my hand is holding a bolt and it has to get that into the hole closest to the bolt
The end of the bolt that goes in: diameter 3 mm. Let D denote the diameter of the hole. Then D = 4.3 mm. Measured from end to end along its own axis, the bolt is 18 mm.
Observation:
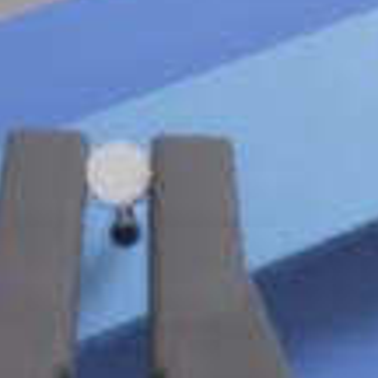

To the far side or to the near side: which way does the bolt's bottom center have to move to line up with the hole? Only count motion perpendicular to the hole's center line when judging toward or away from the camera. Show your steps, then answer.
Bottom at [126, 213], hole at [125, 232]
Gap along the axis ≈ 2.4 mm
Pushed straight in, it lands at [126, 221]
Its miss has a component of 11.2 px to the far side
Scale that way ≈ 7.42 px/mm
Offset = 11.2 / 7.42 = 1.5 mm
Answer: Near side
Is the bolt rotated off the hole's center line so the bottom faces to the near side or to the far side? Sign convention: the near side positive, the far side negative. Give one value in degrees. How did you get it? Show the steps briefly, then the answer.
If it were straight, the bolt would be seen about 24° from end-on
It's seen about 14° from end-on
Its tail end leans 24 - 14 = 10° to the near side, so its bottom points to the far side
Answer: -10
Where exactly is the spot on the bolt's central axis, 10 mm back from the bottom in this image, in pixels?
[122, 192]
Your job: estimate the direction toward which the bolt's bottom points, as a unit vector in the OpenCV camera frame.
[0.05, 0.29, 0.95]
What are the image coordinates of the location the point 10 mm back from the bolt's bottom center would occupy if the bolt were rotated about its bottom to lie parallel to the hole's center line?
[128, 178]
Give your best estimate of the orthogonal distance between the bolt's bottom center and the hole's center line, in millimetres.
1.5
